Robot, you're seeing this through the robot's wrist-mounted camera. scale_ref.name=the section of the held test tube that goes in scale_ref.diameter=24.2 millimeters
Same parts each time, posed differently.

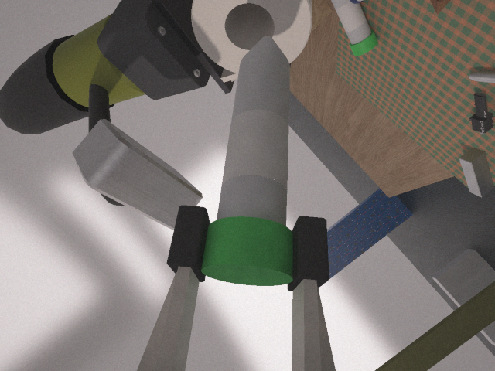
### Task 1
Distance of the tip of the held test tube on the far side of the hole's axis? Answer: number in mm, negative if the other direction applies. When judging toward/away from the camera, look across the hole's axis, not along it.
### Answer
-1.2

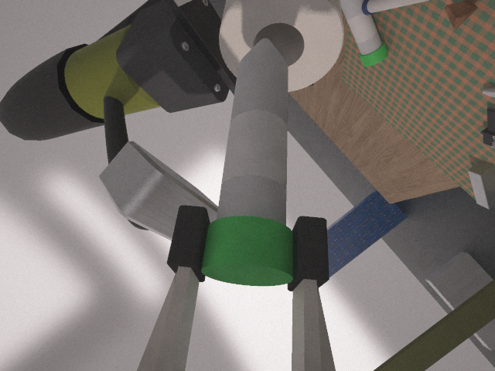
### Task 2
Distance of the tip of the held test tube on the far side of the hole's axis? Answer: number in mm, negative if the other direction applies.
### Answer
-2.0

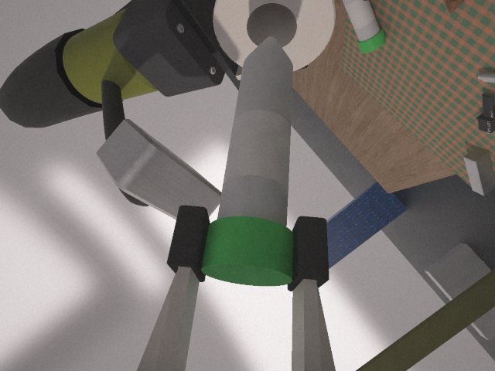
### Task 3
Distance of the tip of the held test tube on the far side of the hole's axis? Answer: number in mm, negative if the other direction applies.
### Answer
0.1

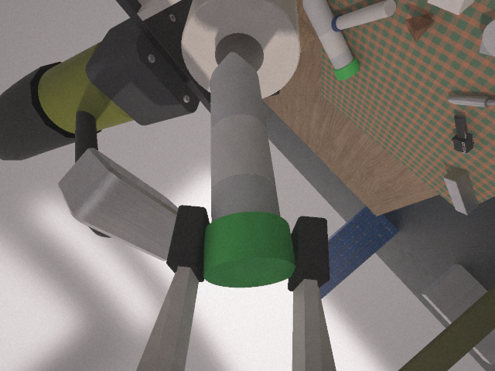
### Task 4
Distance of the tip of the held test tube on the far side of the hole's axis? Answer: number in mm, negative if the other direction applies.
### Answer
0.5

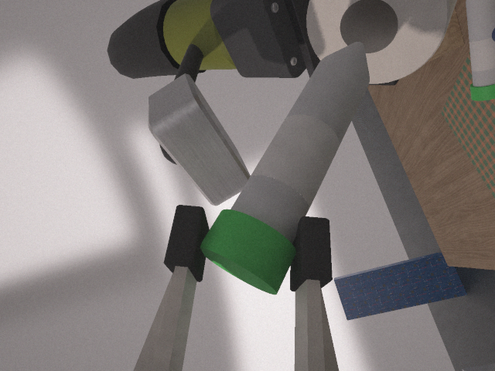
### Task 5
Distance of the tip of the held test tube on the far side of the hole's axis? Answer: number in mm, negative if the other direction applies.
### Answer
4.1

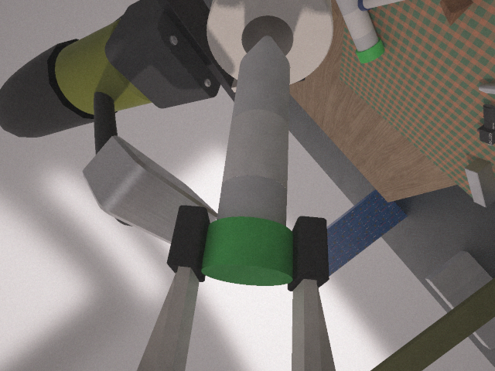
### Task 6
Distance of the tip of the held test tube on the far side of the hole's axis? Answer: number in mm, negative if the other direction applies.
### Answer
0.0
